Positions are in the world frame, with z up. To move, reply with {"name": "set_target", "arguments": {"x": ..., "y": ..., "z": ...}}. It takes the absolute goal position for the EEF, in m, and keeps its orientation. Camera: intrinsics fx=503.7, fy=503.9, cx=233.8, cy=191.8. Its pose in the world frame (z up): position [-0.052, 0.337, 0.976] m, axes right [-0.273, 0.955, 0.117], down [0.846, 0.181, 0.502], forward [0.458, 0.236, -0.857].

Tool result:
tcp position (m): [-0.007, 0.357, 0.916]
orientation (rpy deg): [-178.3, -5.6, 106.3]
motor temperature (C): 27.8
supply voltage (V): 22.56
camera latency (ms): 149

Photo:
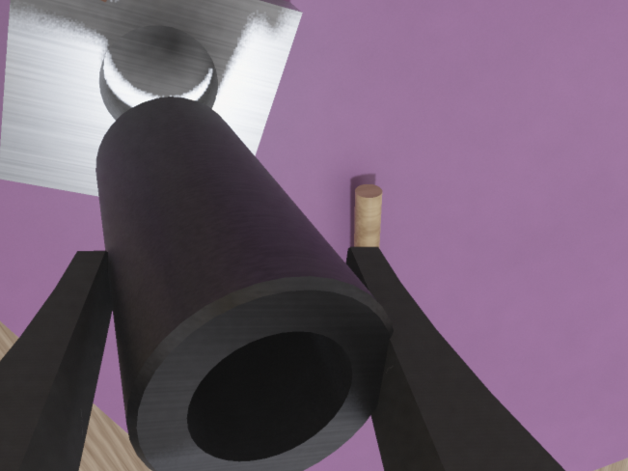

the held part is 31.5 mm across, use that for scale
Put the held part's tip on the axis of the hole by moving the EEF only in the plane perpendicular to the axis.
{"name": "set_target", "arguments": {"x": -0.012, "y": 0.353, "z": 0.916}}
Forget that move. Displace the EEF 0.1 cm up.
{"name": "set_target", "arguments": {"x": -0.007, "y": 0.357, "z": 0.917}}
